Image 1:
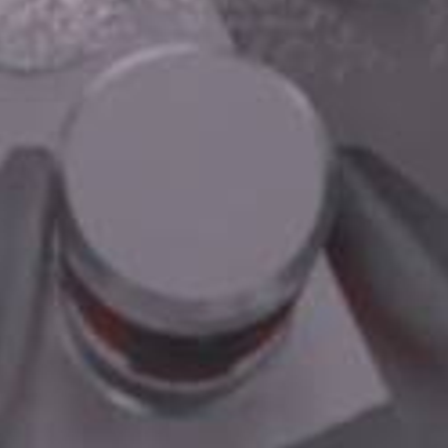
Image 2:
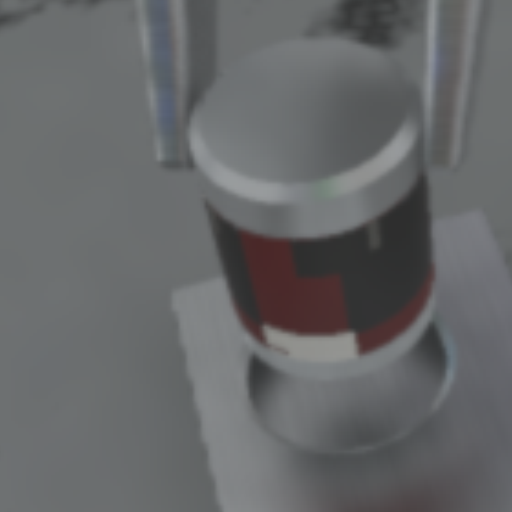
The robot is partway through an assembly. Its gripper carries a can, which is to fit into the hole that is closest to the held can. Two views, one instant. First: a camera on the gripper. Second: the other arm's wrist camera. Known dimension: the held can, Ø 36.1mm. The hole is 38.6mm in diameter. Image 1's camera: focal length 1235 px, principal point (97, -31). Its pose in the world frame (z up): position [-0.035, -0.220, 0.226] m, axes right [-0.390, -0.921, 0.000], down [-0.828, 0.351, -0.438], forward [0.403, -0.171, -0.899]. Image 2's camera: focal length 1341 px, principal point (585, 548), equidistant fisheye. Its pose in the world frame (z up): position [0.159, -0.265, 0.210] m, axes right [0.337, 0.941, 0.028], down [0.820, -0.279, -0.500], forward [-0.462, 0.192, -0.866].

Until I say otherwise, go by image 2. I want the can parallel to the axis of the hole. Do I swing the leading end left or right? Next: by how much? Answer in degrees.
0°
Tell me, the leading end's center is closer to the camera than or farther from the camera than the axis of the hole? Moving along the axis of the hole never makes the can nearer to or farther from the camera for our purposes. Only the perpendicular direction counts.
Farther
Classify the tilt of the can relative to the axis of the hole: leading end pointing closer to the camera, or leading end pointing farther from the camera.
Farther
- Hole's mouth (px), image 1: (173, 288)
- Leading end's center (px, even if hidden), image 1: (179, 274)
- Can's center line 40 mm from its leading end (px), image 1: (190, 192)
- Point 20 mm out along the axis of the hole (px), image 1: (180, 261)
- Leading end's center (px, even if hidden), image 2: (336, 303)
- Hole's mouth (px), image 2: (345, 362)
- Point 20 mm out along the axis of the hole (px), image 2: (332, 293)
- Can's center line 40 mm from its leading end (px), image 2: (310, 148)
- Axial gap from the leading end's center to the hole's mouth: 15.9 mm
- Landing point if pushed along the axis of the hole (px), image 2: (346, 357)
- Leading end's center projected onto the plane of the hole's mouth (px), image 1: (173, 295)
